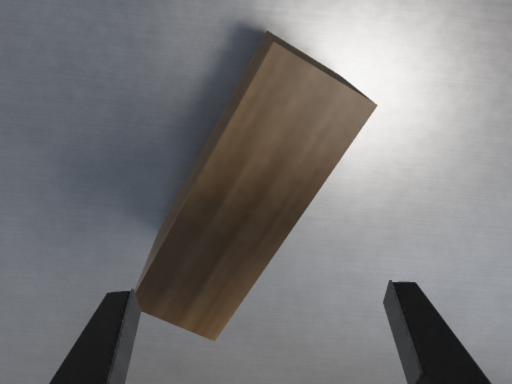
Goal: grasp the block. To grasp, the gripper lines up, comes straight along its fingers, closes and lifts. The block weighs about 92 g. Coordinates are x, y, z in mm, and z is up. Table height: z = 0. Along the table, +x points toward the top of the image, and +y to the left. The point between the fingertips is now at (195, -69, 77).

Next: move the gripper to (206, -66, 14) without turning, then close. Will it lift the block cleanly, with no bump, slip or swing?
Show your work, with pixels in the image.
Open fingertips: (168, 165) and (330, 159)
Their height above the table: 14 mm
Way in: clear.
The fingers overlap it by 37 mm from their tips.
Width at the pads: 42 mm
Once gripped, the pads press on it about 15° from head-on.
Weight: about 92 g
Center of mass: (241, 184)
The pads can hold that.
Answer: Yes

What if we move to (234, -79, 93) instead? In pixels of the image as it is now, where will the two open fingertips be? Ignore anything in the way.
(147, 177) and (505, 164)

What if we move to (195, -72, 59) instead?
(164, 258) and (377, 250)
